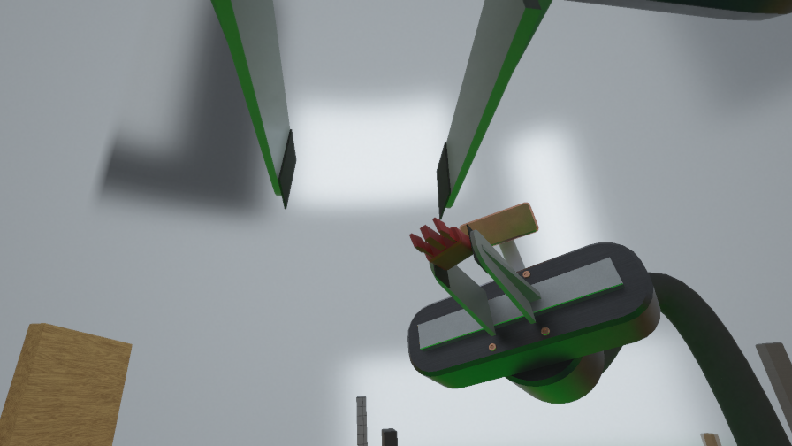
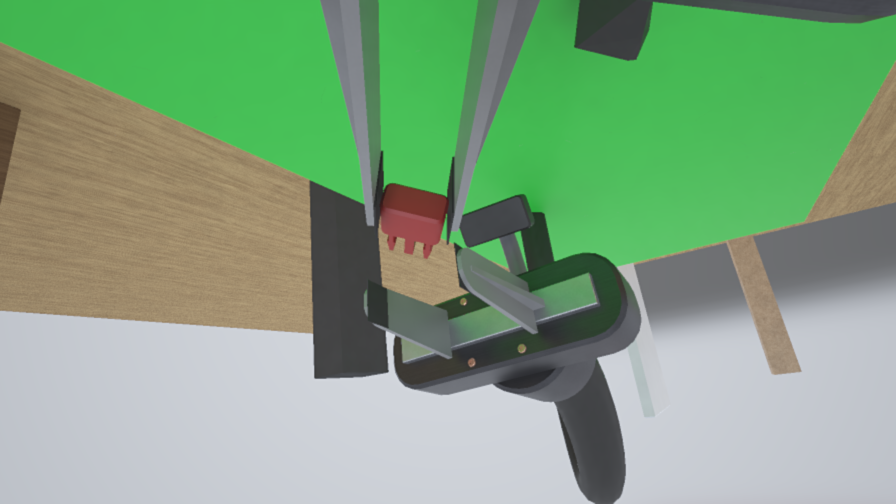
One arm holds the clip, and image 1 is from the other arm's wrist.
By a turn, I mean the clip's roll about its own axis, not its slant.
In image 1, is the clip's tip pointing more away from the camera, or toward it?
toward
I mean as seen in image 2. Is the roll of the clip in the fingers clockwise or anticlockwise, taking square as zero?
clockwise
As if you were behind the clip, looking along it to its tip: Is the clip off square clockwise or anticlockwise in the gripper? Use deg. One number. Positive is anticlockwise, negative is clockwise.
-9.9
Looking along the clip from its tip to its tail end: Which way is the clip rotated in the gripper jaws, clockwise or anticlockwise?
anticlockwise
